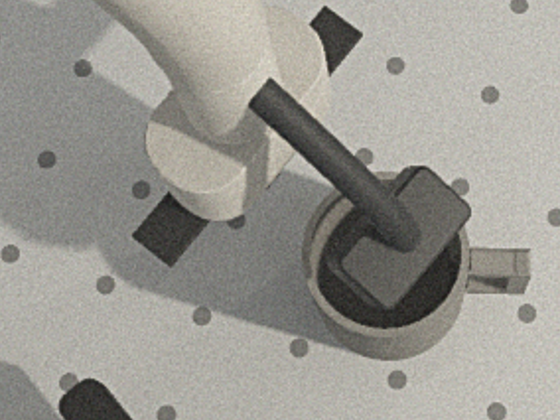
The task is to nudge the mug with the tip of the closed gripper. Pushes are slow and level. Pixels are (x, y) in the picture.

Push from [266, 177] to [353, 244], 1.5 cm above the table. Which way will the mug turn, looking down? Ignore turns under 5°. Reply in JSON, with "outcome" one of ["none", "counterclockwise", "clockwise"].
{"outcome": "none"}
